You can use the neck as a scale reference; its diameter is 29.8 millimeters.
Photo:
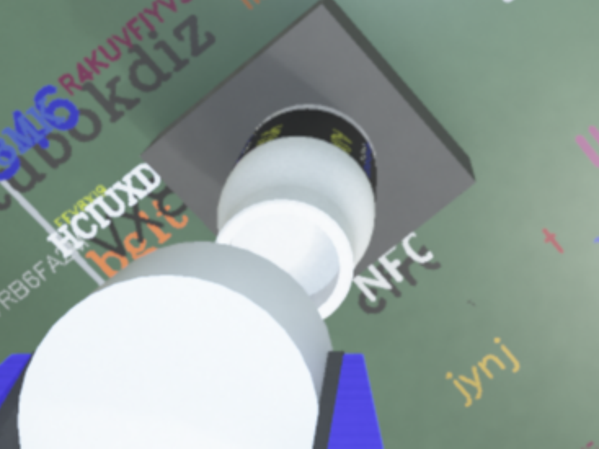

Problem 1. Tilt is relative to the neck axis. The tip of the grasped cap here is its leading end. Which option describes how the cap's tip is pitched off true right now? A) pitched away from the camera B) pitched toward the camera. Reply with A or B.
A
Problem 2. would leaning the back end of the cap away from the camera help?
yes
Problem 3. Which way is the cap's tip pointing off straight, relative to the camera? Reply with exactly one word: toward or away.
away
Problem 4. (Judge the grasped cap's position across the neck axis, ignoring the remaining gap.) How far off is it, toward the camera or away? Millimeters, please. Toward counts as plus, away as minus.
+16.4 mm
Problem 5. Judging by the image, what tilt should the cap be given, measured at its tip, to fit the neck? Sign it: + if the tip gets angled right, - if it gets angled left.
-6°
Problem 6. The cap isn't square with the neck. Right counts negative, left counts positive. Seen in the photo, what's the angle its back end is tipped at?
6°
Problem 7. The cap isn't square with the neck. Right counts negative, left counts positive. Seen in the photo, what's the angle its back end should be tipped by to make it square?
-6°
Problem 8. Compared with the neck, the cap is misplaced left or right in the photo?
Left
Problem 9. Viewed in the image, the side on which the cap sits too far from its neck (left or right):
Left
